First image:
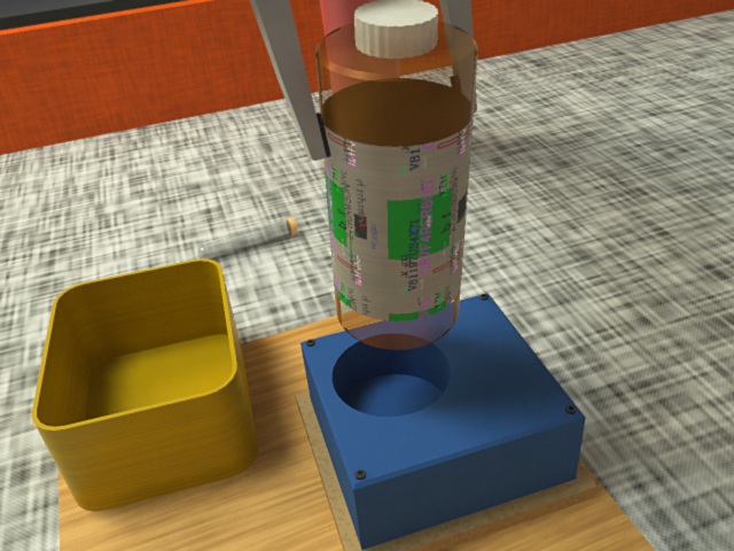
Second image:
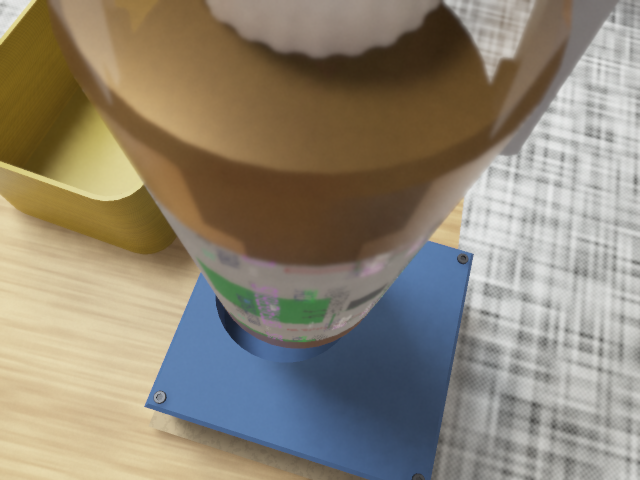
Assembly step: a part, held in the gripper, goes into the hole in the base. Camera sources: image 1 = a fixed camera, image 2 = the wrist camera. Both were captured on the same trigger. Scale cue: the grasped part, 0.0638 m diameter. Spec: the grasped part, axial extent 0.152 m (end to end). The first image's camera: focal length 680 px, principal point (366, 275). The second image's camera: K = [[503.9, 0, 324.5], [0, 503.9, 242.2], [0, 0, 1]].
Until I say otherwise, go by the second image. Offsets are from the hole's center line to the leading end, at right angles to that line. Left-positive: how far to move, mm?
5 mm
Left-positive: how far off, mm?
-5 mm
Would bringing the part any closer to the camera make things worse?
Yes
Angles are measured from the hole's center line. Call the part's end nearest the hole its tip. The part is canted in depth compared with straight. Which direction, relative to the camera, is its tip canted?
Away from the camera
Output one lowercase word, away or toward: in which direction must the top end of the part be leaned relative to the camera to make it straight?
away
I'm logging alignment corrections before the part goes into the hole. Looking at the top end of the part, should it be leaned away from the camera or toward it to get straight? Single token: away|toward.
away
